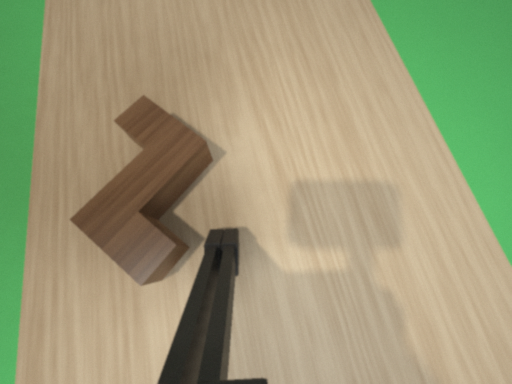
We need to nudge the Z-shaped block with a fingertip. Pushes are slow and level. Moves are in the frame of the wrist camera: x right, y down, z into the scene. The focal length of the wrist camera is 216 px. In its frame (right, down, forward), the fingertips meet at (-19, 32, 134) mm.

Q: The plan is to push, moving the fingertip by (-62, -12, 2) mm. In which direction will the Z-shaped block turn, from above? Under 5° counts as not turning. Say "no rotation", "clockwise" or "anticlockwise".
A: clockwise
